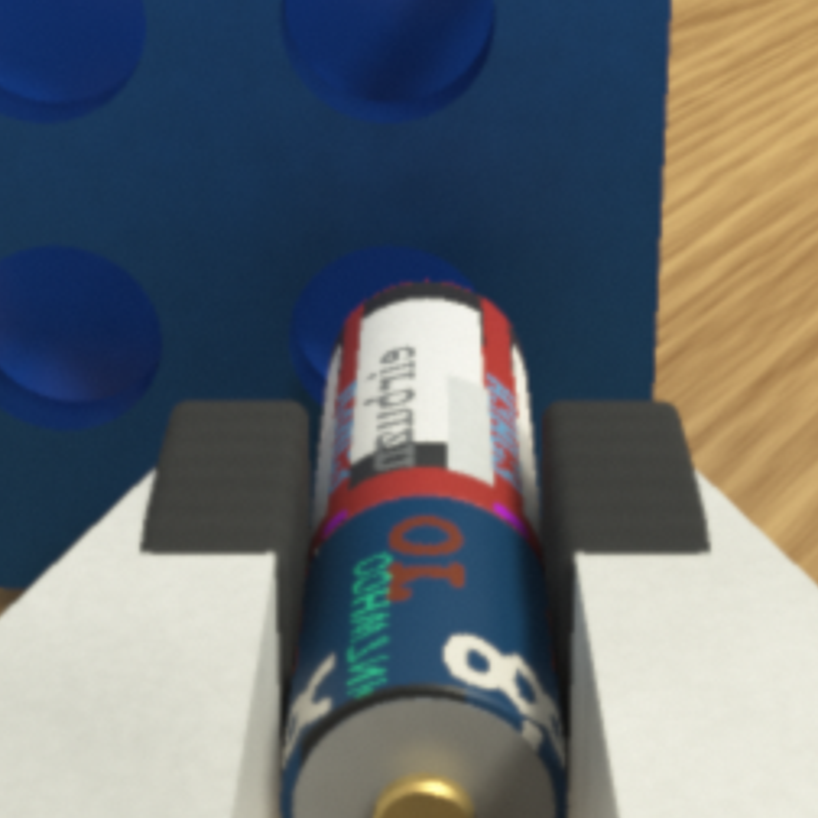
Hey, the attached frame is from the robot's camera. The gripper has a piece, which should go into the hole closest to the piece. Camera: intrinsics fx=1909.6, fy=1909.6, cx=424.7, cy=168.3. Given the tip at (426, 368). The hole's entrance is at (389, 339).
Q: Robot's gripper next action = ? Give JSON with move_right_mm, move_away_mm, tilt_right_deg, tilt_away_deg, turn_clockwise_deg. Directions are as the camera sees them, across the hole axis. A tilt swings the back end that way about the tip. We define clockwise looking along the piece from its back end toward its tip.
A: {"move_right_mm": -2.8, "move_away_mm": 0.9, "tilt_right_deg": 0, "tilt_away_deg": 0, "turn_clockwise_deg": 0}
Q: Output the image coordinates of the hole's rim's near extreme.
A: (391, 245)
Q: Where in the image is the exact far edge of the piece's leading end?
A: (424, 454)
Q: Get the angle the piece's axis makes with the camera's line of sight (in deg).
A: 26°
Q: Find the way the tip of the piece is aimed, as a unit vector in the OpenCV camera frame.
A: [0.00, -0.34, 0.94]
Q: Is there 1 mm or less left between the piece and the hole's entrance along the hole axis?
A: No
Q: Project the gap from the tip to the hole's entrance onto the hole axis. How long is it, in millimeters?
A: 6.9 mm
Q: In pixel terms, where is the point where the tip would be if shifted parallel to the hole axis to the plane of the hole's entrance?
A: (426, 329)
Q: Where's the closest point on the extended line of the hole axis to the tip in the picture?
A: (388, 379)
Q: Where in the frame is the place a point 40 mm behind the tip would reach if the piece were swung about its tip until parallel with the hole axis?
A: (426, 690)
